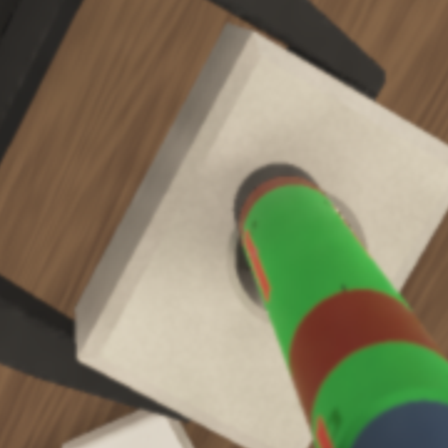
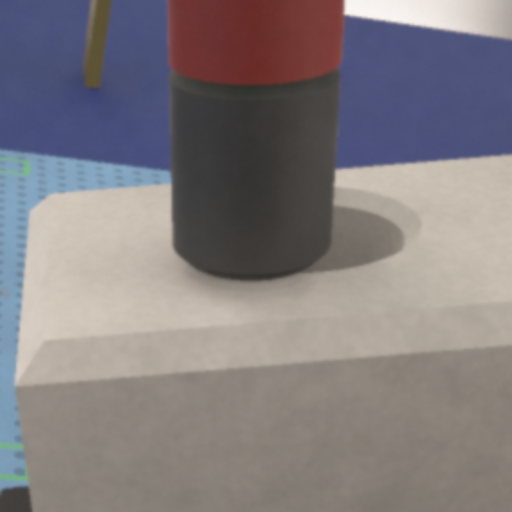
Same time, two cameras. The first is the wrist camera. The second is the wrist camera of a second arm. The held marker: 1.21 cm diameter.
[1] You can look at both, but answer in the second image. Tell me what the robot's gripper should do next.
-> Swing the held marker's back end 2° left, pivoting on its leading end. Shift the held marker 3.9 mm right and 6.4 mm farther from the camera. Then push it straight in.
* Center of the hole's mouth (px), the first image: (297, 258)
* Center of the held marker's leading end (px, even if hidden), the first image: (277, 207)
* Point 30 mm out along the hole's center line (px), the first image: (329, 298)
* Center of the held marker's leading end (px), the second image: (251, 253)
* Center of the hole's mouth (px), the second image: (299, 226)
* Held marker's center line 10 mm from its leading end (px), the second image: (253, 124)
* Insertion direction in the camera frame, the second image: [0.07, 0.83, 0.56]
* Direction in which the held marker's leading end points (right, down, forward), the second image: [0.03, 0.82, 0.58]
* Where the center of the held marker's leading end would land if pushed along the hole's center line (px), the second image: (251, 258)
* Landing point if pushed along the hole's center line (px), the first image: (277, 207)
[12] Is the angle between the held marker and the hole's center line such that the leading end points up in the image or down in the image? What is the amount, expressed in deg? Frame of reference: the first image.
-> 1° up
